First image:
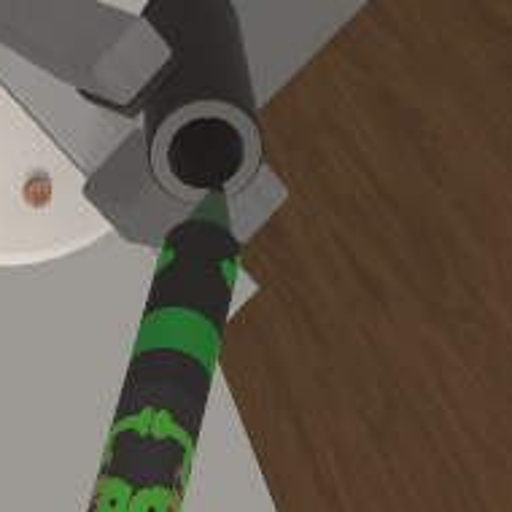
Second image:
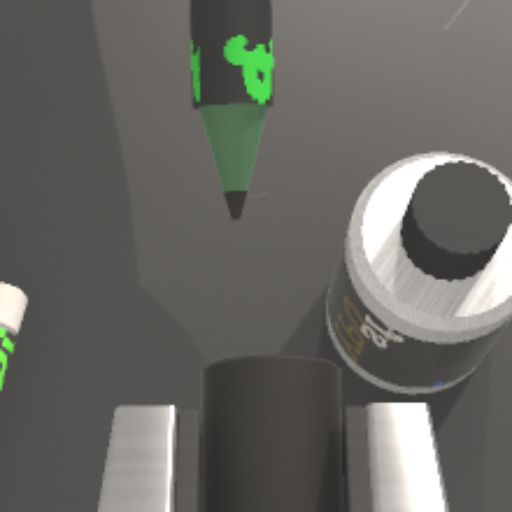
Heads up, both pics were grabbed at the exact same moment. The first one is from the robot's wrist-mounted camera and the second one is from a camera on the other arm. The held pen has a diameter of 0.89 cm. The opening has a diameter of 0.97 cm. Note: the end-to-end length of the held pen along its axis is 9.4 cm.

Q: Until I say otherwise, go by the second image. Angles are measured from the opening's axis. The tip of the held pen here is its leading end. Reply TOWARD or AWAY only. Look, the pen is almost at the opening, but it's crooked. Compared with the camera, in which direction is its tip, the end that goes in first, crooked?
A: AWAY
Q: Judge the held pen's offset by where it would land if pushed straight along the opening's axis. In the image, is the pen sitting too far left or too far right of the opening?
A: Left
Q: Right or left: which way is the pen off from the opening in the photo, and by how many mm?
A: Left, 3.6 mm
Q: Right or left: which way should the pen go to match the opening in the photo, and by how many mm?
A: Right, 3.6 mm
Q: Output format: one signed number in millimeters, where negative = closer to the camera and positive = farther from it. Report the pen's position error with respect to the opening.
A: 3.3
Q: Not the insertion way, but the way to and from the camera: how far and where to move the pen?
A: 3.3 mm closer to the camera
